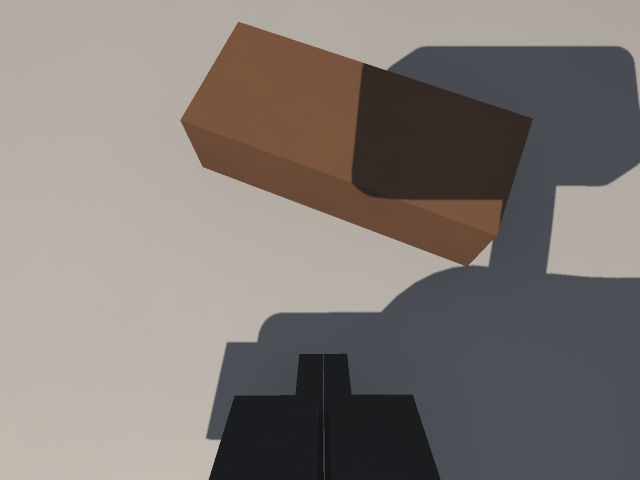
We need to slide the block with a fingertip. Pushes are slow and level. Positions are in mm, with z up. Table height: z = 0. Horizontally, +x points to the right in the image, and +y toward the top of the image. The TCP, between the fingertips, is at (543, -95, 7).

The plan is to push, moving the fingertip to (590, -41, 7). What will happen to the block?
It slides, and turns counterclockwise by about 30° (seen from above).

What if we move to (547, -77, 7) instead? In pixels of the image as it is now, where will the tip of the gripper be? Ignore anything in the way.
(341, 316)
